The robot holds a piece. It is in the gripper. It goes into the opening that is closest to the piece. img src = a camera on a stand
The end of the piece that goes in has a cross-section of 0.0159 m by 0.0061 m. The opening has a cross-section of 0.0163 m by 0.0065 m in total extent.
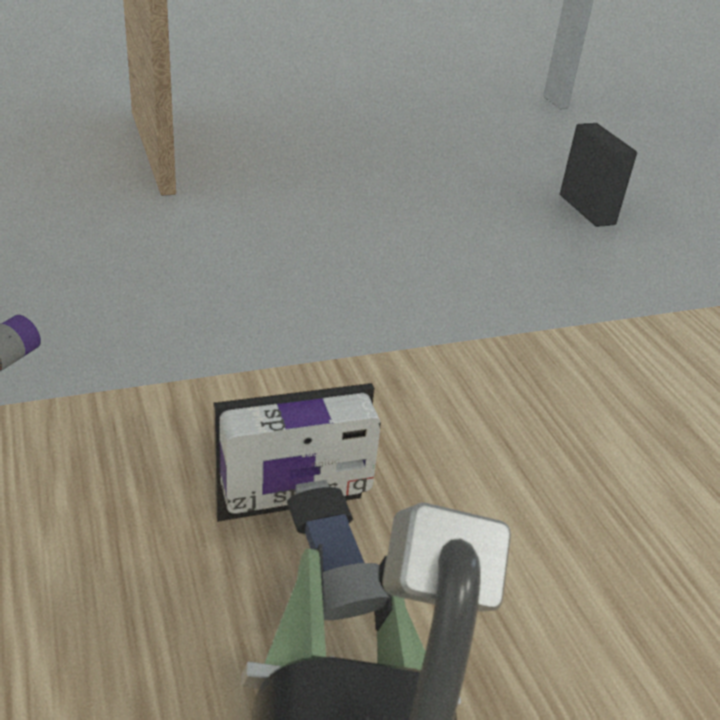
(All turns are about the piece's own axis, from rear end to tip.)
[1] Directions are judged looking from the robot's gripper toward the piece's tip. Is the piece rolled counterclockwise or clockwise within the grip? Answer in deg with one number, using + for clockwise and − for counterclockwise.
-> -14

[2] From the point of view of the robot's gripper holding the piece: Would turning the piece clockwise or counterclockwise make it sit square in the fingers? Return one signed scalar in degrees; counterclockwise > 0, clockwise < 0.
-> -14
